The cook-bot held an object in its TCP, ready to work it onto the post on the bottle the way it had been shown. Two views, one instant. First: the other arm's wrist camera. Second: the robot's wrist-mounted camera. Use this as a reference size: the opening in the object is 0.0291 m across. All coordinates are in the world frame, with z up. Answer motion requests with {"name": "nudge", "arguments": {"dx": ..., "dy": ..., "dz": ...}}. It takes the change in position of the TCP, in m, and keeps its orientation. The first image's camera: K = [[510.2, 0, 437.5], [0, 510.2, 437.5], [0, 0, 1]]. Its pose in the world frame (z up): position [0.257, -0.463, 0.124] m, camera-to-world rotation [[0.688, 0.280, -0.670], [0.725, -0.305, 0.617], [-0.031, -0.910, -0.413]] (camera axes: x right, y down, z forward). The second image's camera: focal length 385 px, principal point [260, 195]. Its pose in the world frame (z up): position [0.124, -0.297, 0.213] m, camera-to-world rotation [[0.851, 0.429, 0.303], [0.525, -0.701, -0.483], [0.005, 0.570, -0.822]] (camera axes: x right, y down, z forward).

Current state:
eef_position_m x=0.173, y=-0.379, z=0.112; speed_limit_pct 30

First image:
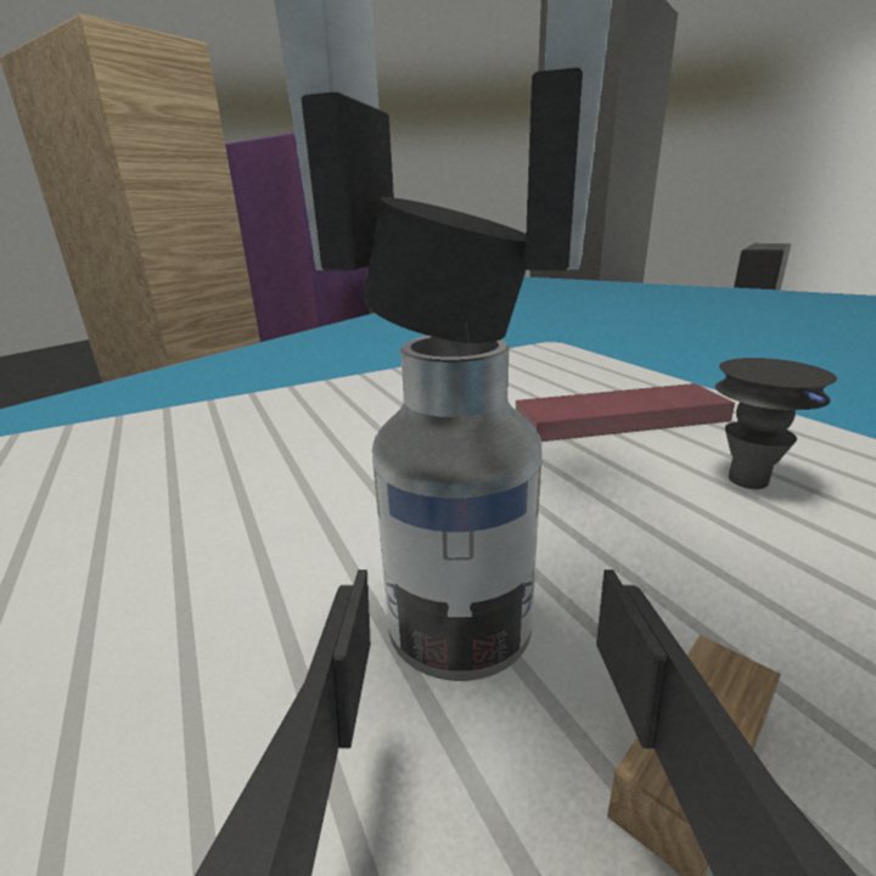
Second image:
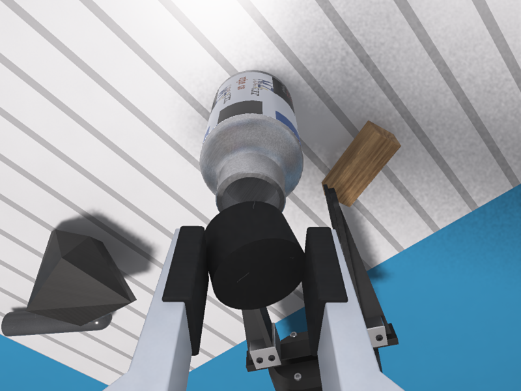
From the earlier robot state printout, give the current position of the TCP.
x=0.173, y=-0.379, z=0.112
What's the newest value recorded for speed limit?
30%
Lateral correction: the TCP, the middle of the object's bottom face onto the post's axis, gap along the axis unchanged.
{"name": "nudge", "arguments": {"dx": -0.003, "dy": 0.009, "dz": 0.000}}
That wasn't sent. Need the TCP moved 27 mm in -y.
{"name": "nudge", "arguments": {"dx": 0.000, "dy": -0.027, "dz": 0.000}}
